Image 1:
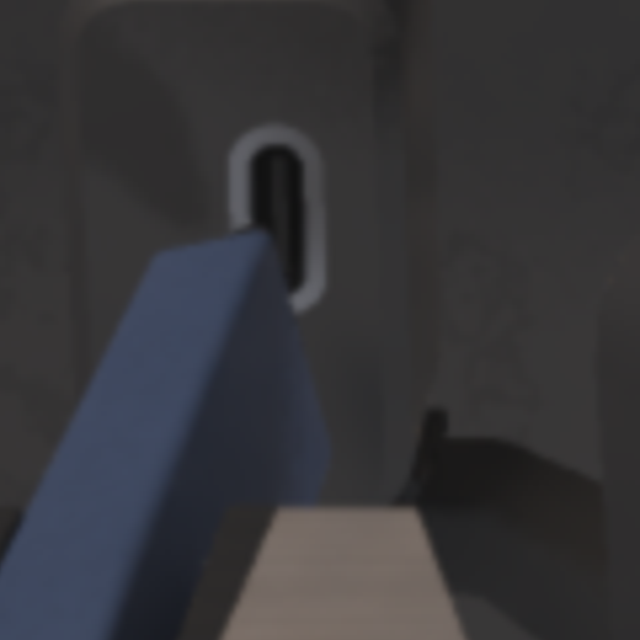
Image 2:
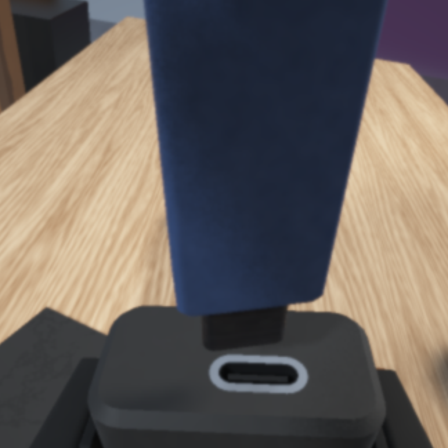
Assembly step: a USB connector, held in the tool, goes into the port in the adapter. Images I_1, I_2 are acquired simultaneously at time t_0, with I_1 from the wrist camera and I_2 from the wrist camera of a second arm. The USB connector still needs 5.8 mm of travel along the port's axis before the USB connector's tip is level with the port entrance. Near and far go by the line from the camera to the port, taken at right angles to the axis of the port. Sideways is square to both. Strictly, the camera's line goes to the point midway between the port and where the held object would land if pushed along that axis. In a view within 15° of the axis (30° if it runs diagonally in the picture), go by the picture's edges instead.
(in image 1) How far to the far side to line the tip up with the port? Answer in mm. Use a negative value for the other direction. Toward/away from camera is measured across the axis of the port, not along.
-1.6
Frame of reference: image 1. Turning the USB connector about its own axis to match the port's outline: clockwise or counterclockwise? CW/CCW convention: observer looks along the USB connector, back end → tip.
clockwise
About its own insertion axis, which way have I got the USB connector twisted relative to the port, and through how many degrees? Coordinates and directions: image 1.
Counterclockwise, through 13 degrees.
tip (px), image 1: [266, 296]
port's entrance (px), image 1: [277, 220]
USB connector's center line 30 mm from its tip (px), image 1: [151, 588]
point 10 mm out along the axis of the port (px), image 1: [246, 297]
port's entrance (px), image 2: [258, 373]
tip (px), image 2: [243, 339]
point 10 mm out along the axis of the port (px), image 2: [264, 308]
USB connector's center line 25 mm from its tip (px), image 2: [257, 62]
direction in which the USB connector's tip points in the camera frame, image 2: [-0.01, 0.72, 0.69]
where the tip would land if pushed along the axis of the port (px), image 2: [241, 374]
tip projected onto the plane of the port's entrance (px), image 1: [284, 252]
